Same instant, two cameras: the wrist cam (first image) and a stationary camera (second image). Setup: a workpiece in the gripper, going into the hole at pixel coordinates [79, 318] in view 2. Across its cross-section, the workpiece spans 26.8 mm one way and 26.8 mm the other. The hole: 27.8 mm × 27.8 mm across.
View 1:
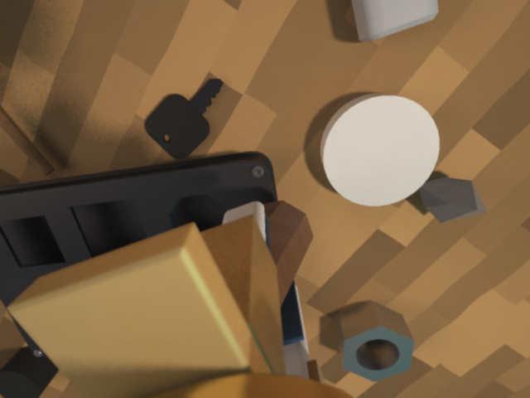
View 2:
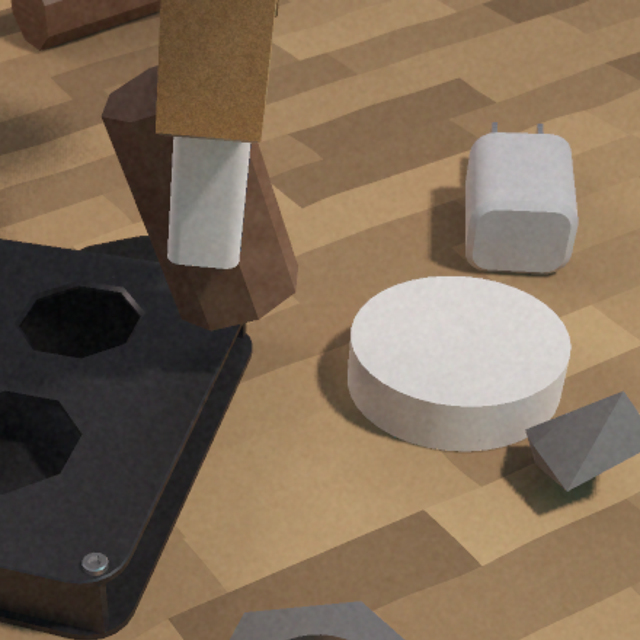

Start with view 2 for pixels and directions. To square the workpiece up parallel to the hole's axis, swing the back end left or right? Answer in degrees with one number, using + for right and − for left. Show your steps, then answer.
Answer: Tip at (240, 293)
10 mm back along its center line: (226, 255)
If it were straight, that would be at (240, 255)
The difference has a component of 13.3 px left
At about 4.5 px/mm, that's 13.3 / 4.5 = 3.0 mm
Its back end leans asin(3.0 / 10) = 17° that way, so its tip points right
=> +17
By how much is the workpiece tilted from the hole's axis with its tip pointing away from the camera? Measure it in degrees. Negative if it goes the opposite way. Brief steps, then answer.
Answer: Tip at (240, 293)
10 mm back along its center line: (226, 255)
If it were straight, that would be at (240, 255)
The difference has a component of 2.8 px farther from the camera
At about 2.54 px/mm, that's 2.8 / 2.54 = 1.1 mm
Its back end leans asin(1.1 / 10) = 6° that way, so its tip points closer to the camera
=> -6
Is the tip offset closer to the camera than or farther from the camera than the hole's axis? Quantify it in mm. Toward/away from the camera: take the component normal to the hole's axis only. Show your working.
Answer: View 2: tip at (240, 293), hole at (79, 318)
View 1: tip at (281, 229), hole at (200, 222)
Let g be the gap along the axis, d the offset away from view 2's camera, and s the offset to the right in view 2
s ≈ 38.1 mm
In view 2 it looks 1.9 mm out along the axis: 0.81 g + 0.59 d - 0.04 s = 1.9
In view 1 it looks 32.3 mm across the axis (right is positive): -0.86 d + 0.51 s = 32.3
Solving: g = 15.1 mm, d = -15.0 mm
=> Closer, 15.0 mm
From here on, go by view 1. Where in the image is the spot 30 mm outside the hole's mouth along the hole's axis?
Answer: (181, 256)
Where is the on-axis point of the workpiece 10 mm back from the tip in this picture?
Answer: (273, 241)
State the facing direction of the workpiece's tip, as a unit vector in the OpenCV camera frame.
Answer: [0.37, -0.41, 0.84]
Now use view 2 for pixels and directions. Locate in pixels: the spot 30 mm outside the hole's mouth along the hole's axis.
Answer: (68, 211)
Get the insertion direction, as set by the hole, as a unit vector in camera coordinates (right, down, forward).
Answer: [0.07, 0.71, 0.70]
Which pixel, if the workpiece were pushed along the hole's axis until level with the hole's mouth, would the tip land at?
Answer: (239, 346)
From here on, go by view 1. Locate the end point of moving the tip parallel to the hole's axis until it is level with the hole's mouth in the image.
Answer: (281, 214)
